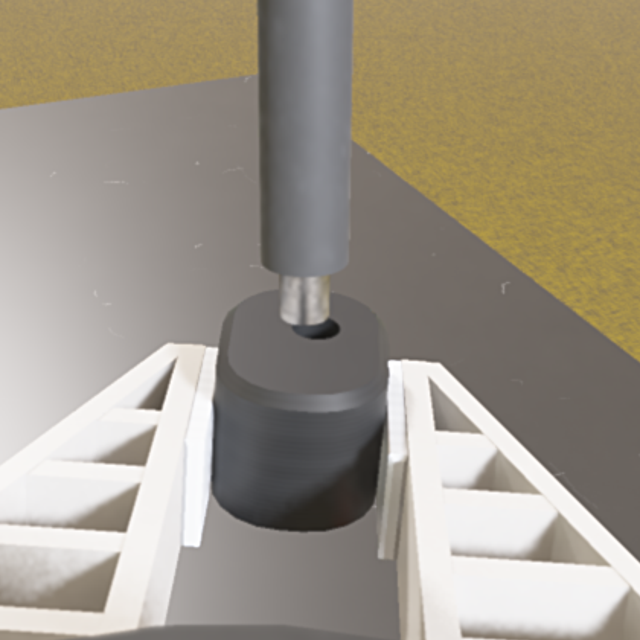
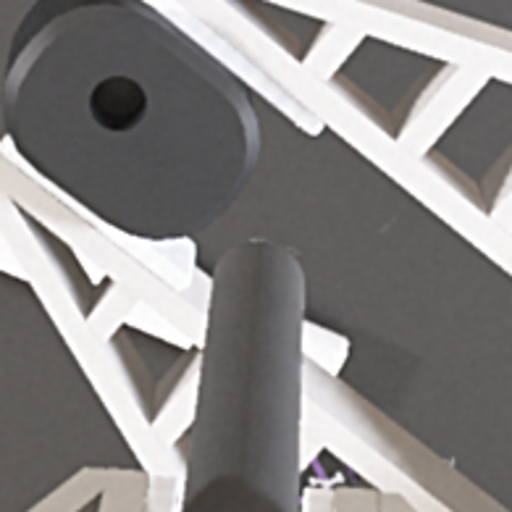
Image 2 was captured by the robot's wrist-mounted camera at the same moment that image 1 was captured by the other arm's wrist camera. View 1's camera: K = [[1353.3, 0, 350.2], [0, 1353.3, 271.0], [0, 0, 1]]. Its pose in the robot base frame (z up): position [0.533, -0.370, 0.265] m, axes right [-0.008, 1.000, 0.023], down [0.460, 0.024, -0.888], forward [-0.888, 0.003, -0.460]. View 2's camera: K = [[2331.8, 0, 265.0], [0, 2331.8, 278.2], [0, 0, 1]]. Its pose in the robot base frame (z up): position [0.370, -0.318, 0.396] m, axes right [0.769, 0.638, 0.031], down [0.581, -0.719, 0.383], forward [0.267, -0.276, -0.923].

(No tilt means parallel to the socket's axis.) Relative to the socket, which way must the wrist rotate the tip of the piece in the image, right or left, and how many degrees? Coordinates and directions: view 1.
Left, 4 degrees

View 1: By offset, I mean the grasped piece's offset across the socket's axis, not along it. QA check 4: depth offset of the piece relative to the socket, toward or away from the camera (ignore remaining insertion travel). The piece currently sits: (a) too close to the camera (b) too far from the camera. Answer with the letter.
a

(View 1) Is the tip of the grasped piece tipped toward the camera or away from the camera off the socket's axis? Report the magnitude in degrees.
Toward, 4 degrees

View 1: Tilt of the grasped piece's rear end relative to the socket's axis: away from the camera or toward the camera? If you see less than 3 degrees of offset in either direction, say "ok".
Away
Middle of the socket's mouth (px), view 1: x=316, y=327
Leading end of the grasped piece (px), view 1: x=304, y=314
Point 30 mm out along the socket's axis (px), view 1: x=337, y=59
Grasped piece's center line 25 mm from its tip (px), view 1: x=305, y=48
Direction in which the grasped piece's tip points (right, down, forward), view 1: [-0.02, 0.92, 0.40]
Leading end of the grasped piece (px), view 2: x=259, y=262
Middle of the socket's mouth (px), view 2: x=118, y=103
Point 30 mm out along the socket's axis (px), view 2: x=121, y=206
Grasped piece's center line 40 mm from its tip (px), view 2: x=244, y=450
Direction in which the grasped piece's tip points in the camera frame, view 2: [0.03, -0.35, 0.94]
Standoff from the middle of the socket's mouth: 10.9 mm
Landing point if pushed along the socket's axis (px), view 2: x=252, y=223
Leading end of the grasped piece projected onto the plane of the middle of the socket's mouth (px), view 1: x=296, y=414

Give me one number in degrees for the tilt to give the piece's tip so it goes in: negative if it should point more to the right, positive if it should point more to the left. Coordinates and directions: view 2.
+5°
